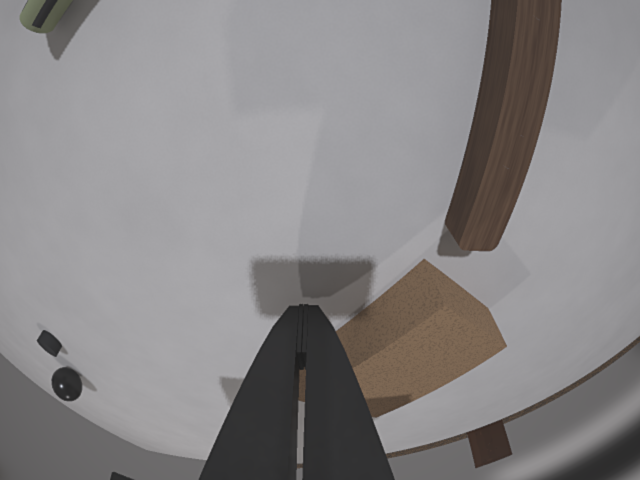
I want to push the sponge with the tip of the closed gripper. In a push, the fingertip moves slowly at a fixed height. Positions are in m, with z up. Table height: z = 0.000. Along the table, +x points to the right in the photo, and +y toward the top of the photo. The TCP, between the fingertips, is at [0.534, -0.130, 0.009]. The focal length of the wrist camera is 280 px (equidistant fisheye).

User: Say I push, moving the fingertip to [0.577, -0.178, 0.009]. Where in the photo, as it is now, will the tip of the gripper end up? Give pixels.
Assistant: [382, 363]

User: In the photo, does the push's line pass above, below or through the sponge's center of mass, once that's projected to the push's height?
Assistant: Below it

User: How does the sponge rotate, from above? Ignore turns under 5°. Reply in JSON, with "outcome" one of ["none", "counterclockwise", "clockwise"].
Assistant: {"outcome": "counterclockwise"}

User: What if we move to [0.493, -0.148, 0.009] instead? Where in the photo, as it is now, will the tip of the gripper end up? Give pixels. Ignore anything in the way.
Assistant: [226, 333]

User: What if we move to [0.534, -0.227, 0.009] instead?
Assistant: [310, 397]
